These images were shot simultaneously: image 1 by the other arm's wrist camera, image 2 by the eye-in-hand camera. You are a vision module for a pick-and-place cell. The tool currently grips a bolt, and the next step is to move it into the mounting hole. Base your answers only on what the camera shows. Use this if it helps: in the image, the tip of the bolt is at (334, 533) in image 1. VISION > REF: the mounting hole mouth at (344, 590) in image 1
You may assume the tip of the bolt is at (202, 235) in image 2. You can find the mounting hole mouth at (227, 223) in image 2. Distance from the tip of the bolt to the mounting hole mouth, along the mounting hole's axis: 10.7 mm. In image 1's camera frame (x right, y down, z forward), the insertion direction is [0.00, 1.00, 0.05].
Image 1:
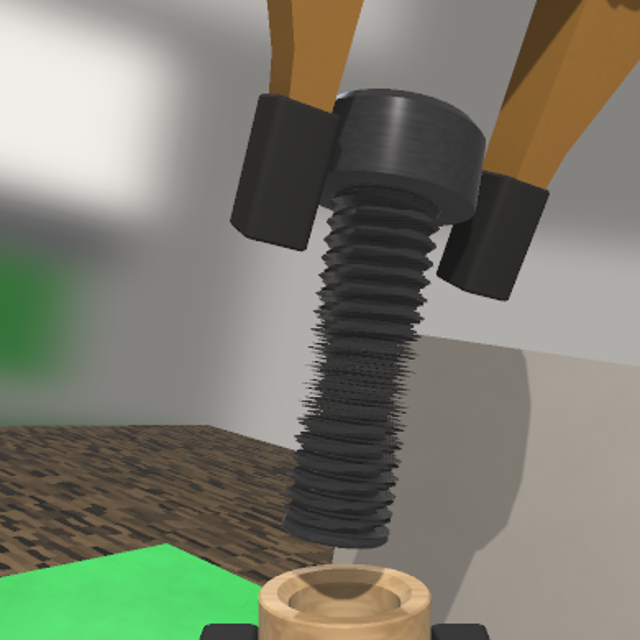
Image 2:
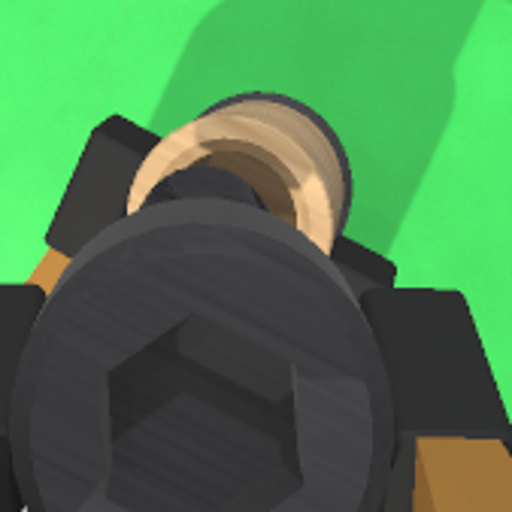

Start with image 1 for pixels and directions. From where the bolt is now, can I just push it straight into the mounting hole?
Not yet. Tilt the bolt's rear end 9° to the left, pivoting on its tip. Move the bolt 0.18 cm to the right and 0.10 cm away from the viewer. Then guide it straight in.
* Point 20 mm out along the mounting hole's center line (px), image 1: (344, 480)
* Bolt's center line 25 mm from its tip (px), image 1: (356, 395)
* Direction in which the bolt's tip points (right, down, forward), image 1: [-0.16, 0.99, 0.02]
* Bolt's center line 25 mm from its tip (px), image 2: (202, 279)
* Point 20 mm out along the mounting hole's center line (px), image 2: (207, 246)
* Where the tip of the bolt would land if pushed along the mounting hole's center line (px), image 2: (213, 223)
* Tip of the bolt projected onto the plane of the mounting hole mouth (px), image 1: (334, 592)
